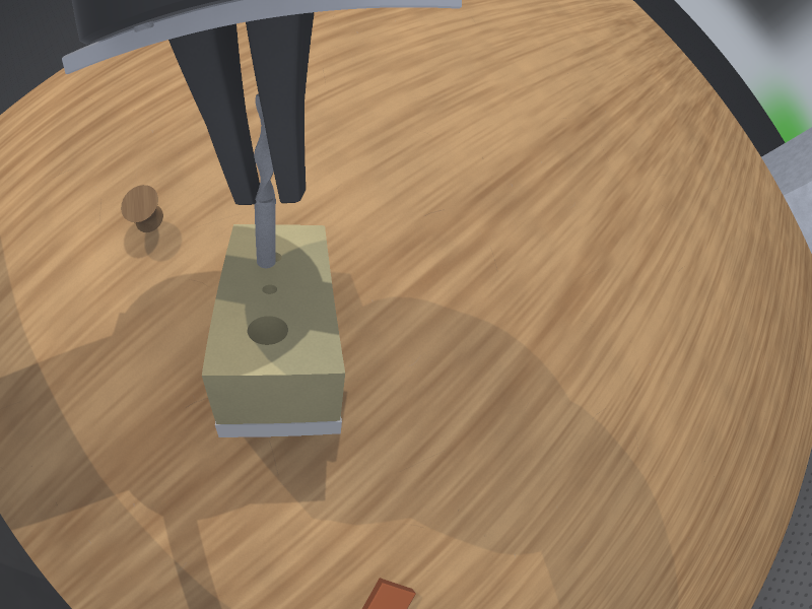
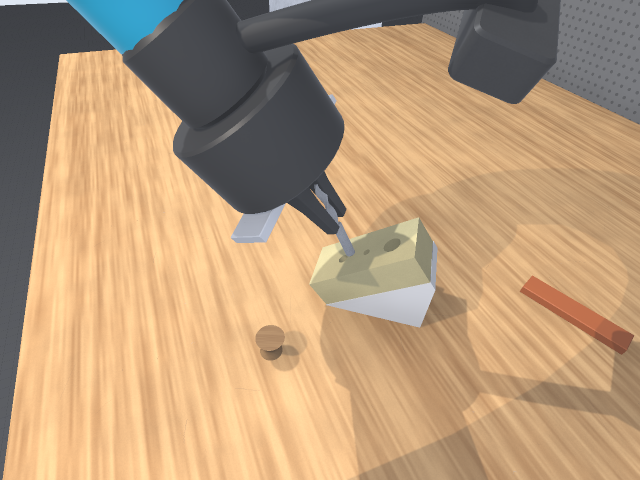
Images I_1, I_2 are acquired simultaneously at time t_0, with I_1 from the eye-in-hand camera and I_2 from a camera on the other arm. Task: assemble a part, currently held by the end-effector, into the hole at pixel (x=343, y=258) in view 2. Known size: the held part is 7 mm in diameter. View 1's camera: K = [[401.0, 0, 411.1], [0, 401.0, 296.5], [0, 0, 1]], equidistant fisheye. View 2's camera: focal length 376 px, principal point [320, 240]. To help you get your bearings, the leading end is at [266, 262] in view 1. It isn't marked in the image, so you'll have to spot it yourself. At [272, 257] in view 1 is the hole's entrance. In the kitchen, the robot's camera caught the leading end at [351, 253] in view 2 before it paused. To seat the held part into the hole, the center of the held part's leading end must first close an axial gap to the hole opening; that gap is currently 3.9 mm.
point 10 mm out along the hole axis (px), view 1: [272, 234]
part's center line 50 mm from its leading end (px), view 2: [324, 199]
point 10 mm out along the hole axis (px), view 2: [336, 249]
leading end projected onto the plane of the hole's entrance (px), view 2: [353, 257]
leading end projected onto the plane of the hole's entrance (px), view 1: [266, 271]
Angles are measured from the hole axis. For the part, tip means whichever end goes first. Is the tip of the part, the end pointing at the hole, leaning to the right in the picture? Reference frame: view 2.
No
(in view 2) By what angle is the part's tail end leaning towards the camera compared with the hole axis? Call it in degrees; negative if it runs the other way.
+6
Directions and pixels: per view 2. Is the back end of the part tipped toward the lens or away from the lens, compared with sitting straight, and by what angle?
Toward the lens, 6°
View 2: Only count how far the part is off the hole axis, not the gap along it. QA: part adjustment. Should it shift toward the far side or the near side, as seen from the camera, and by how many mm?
Far side, 7.0 mm
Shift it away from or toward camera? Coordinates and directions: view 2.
Away
